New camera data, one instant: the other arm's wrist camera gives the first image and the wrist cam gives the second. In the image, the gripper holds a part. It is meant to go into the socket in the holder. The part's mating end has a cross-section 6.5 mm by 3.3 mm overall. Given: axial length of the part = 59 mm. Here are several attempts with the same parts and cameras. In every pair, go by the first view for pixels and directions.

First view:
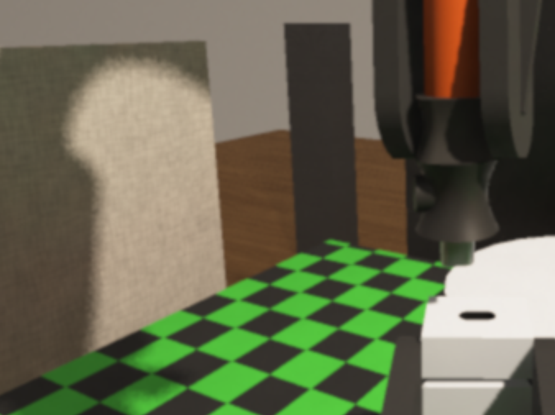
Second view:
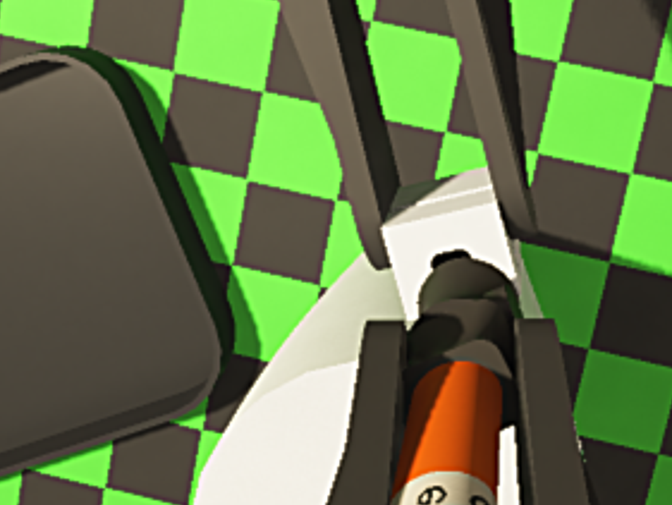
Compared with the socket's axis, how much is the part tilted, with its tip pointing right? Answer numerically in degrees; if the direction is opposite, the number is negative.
0

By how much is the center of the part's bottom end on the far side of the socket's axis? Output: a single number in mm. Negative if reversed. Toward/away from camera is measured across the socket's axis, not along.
+0.8

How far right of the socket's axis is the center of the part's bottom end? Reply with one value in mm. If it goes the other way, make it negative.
-3.8

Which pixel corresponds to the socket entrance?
[477, 315]

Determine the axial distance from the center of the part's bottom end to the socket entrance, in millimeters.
10.3 mm

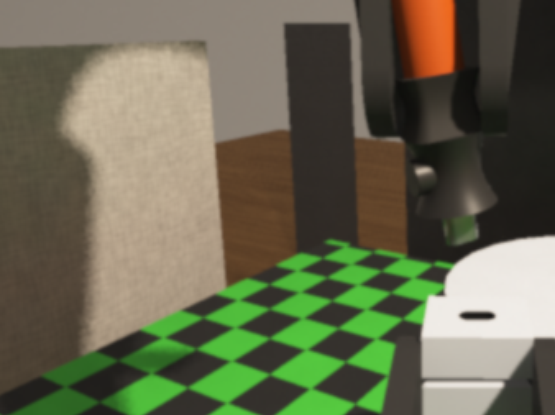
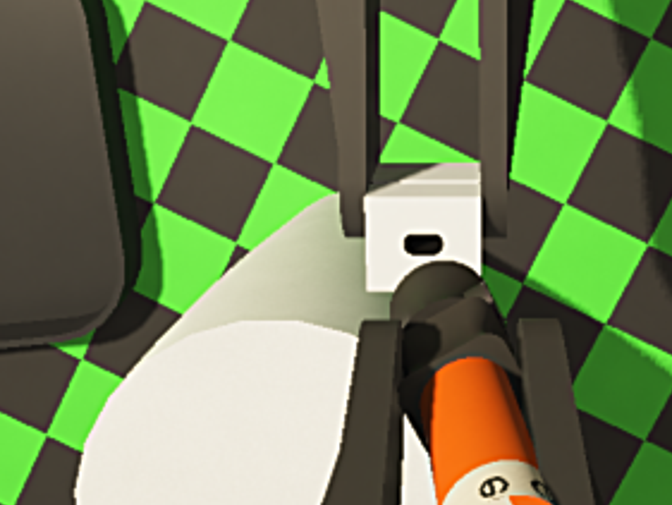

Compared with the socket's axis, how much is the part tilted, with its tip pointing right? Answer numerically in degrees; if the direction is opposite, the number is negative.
+9

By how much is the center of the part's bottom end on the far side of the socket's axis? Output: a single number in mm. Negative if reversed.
+2.1

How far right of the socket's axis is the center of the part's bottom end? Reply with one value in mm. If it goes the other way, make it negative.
-2.8

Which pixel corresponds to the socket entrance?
[477, 315]

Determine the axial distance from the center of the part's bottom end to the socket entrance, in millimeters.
14.5 mm

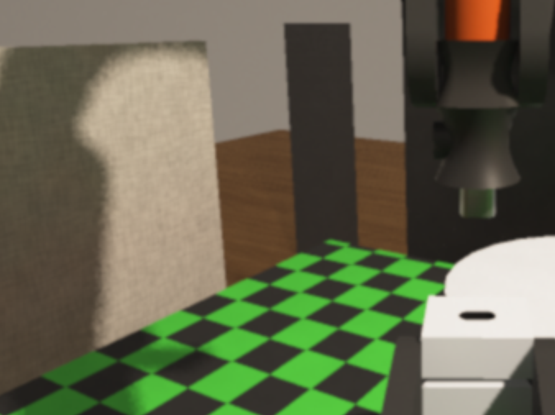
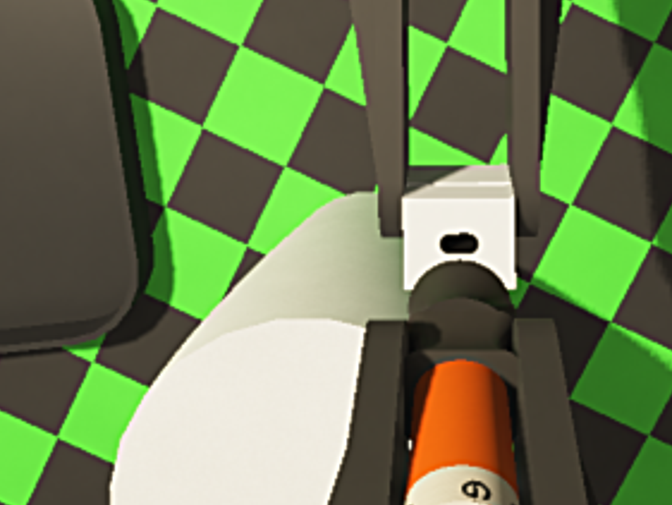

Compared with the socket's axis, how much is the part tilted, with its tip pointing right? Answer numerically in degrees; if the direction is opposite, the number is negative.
0

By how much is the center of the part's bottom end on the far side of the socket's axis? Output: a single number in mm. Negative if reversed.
0.0

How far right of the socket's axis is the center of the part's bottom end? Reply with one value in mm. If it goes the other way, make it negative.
0.0

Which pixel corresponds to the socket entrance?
[477, 315]

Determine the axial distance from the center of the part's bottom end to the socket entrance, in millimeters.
20.3 mm

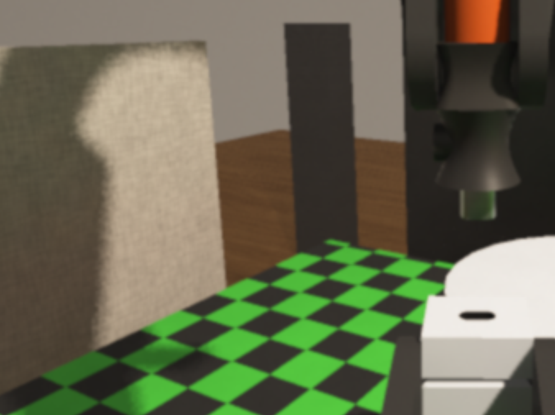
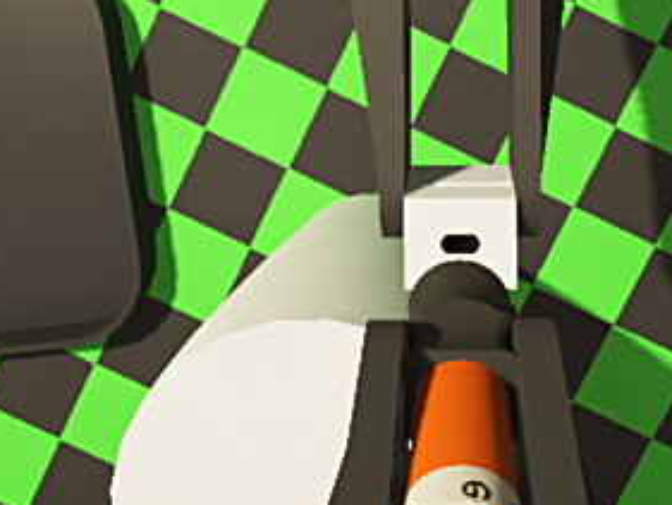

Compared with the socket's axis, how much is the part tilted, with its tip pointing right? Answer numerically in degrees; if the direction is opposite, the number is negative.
0

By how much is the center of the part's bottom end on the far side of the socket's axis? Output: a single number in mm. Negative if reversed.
+0.2

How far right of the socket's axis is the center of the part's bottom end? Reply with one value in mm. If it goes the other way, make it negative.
+0.1

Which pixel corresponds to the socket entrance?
[477, 315]

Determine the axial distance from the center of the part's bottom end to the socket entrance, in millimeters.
19.8 mm

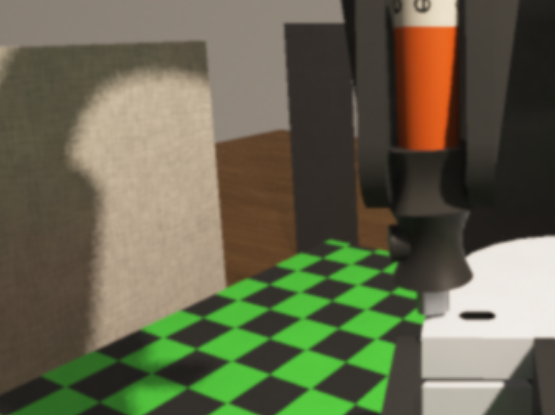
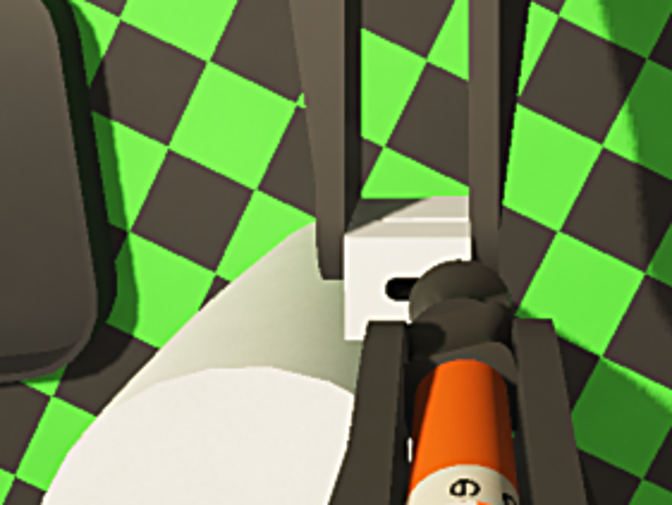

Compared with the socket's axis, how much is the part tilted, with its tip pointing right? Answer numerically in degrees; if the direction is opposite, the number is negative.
+1

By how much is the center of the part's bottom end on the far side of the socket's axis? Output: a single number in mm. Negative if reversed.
0.0

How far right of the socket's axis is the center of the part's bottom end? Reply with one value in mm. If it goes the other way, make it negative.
-8.4

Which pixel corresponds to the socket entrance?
[477, 315]

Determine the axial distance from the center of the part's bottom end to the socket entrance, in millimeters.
1.1 mm
